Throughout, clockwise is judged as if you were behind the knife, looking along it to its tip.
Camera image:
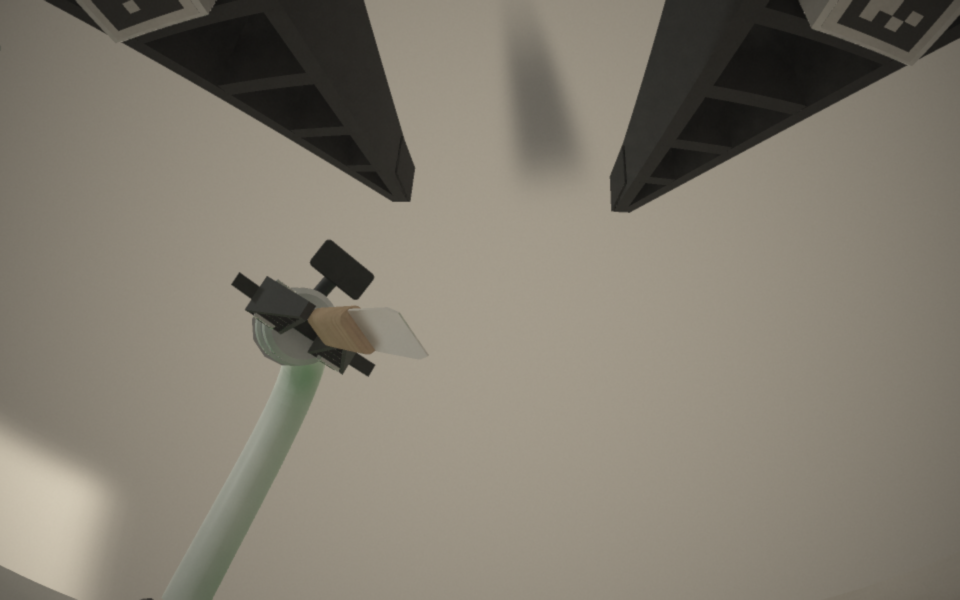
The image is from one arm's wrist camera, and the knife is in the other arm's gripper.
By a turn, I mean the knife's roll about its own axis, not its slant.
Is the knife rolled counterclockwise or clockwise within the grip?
Counterclockwise
